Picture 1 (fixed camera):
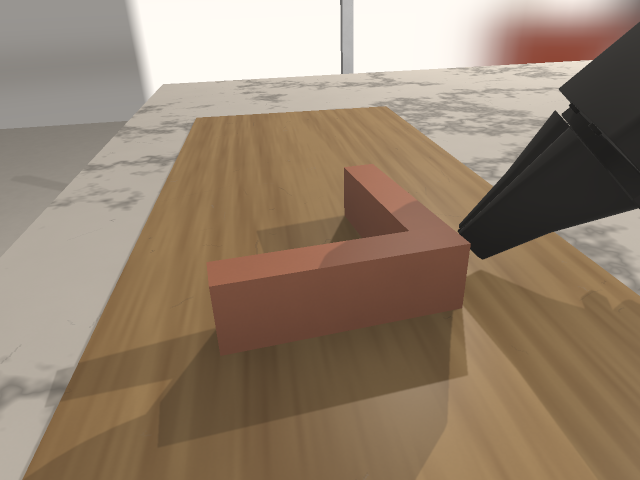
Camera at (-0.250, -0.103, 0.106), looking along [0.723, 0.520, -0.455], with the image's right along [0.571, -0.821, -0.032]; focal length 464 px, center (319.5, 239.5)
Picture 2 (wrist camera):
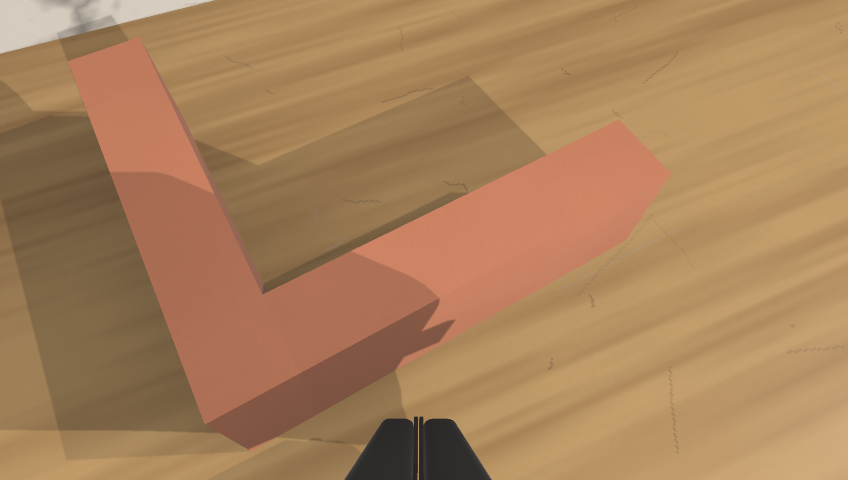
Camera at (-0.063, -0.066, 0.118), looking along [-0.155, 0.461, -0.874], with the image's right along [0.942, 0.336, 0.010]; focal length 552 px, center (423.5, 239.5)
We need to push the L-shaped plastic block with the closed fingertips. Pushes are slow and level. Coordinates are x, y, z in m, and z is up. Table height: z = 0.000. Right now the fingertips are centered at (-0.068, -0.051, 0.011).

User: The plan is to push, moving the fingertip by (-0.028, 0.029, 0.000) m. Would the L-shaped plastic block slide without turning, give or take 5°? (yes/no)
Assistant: yes

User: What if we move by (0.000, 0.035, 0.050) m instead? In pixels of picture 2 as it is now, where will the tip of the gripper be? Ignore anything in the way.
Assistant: (508, 134)

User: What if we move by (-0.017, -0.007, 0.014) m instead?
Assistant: (301, 446)
